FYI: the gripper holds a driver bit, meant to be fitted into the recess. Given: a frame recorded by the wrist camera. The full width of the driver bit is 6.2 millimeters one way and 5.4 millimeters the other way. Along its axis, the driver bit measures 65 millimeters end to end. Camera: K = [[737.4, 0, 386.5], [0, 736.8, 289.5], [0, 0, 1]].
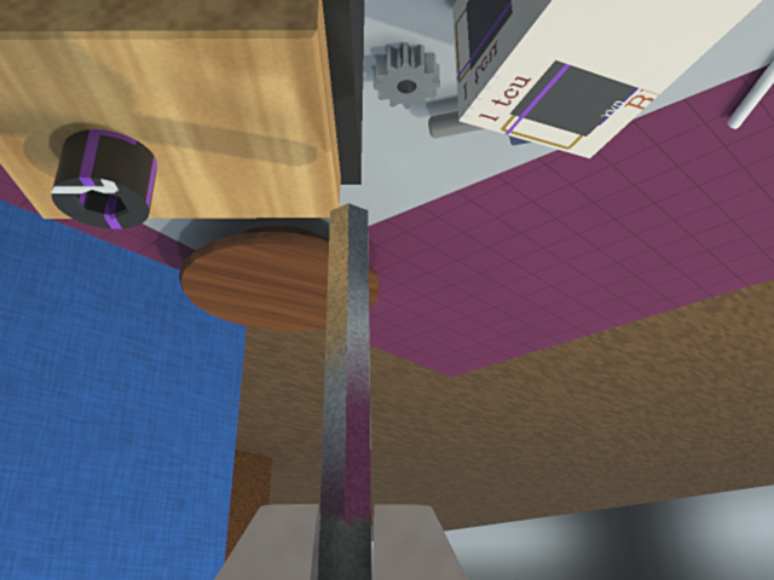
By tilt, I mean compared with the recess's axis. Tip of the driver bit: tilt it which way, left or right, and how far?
2° to the left
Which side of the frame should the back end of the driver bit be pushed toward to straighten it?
Right
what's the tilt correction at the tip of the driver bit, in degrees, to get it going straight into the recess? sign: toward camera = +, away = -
+11°
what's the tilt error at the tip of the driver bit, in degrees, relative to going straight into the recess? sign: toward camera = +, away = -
-11°
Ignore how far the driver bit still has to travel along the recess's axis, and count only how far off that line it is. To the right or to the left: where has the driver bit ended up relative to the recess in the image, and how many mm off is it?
To the right, 35 mm
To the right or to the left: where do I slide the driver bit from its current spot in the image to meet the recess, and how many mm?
To the left, 35 mm
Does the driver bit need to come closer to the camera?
No.
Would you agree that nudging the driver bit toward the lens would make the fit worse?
Yes
